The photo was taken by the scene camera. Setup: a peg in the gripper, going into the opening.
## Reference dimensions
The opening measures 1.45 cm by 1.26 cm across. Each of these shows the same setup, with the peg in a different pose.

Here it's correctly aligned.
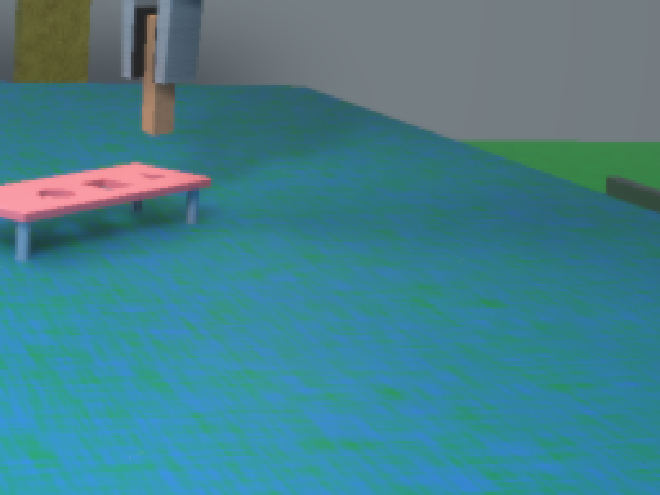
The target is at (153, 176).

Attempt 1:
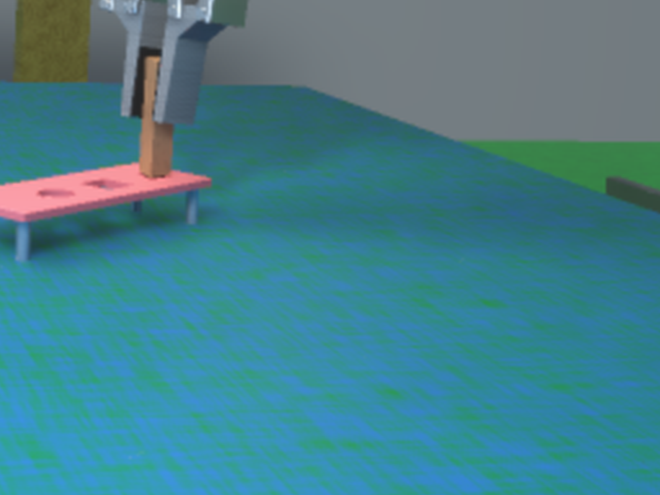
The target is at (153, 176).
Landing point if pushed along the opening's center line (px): (153, 176)
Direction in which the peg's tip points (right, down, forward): [-0.05, 1.00, 0.08]
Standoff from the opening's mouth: 0.7 mm

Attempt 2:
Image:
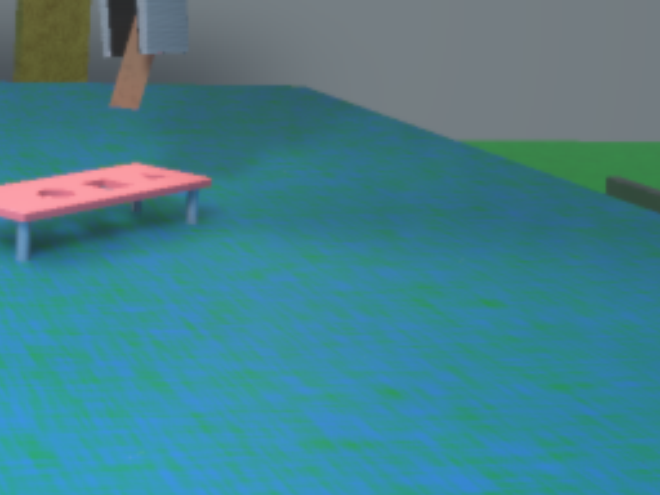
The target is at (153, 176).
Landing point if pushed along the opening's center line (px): (117, 171)
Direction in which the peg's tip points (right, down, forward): [-0.26, 0.93, 0.28]
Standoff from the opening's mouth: 29.5 mm

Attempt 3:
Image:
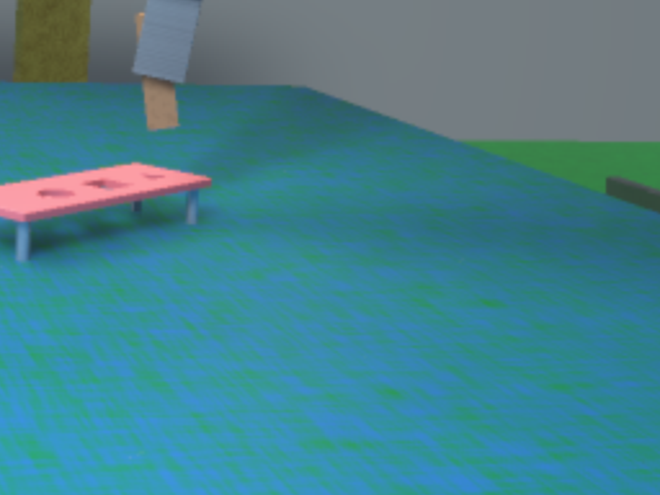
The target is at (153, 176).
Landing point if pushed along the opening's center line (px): (158, 175)
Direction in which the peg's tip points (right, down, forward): [0.11, 0.99, 0.03]
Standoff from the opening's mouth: 20.7 mm

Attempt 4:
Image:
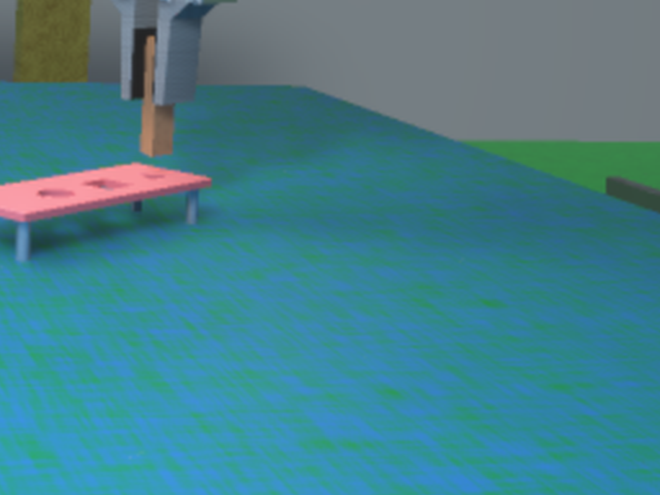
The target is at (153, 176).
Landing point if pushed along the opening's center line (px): (153, 176)
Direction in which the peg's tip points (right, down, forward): [-0.04, 1.00, 0.08]
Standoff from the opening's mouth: 9.6 mm

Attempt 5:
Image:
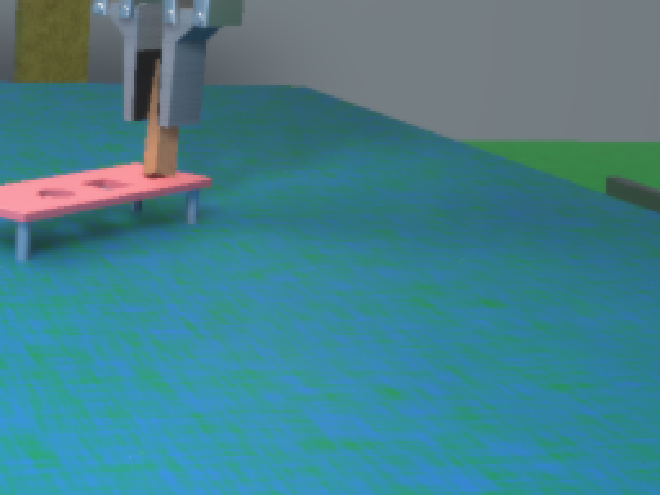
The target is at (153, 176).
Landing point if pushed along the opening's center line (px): (157, 177)
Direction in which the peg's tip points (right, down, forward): [-0.11, 0.98, -0.19]
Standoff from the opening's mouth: 1.3 mm

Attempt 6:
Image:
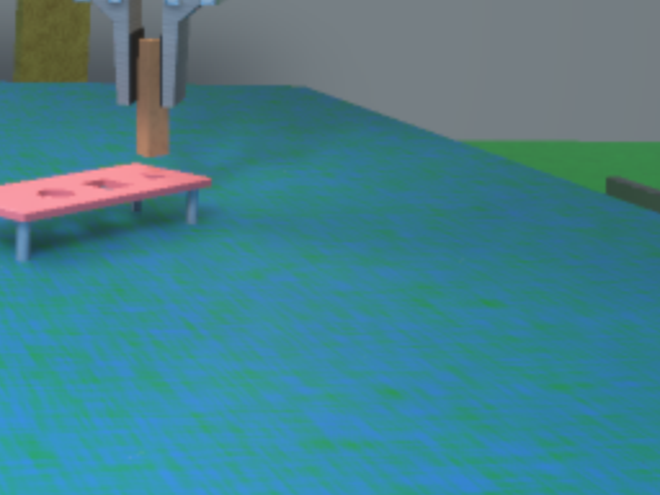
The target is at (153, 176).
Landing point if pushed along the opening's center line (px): (150, 175)
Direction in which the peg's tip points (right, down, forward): [-0.01, 1.00, 0.04]
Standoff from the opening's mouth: 8.7 mm

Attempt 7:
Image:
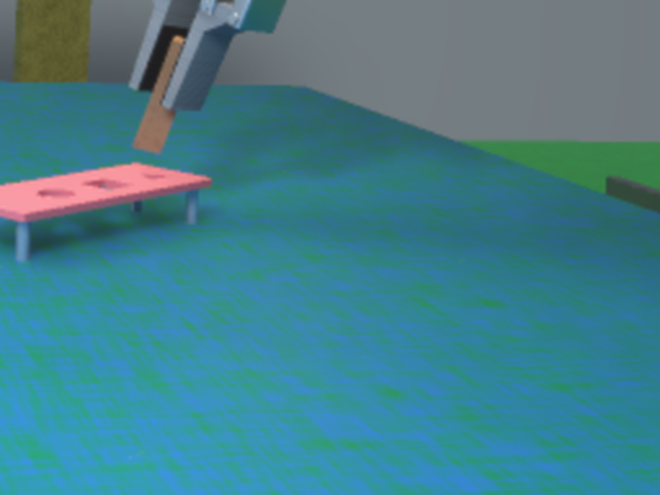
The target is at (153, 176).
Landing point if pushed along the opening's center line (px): (141, 173)
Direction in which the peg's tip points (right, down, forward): [-0.34, 0.92, 0.19]
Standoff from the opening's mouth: 11.7 mm
